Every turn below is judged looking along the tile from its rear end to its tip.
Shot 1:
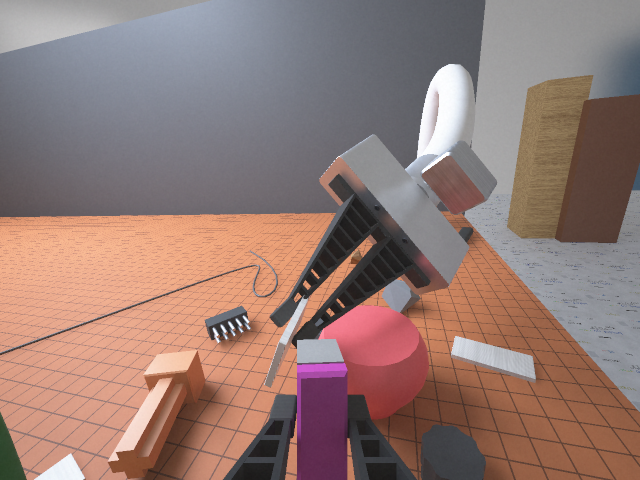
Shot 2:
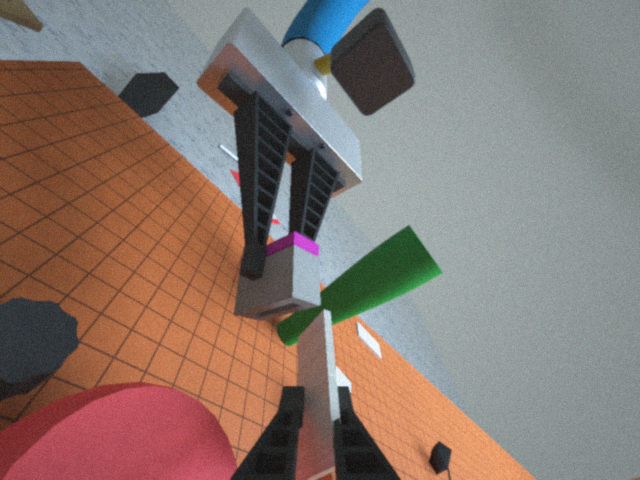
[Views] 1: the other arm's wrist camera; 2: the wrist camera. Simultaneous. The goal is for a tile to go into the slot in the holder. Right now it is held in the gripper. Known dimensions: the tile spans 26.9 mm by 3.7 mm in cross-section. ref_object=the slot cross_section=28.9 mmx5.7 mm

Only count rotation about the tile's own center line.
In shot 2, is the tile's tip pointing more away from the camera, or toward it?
away

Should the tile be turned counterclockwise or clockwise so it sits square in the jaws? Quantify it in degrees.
counterclockwise, 29.2 deg
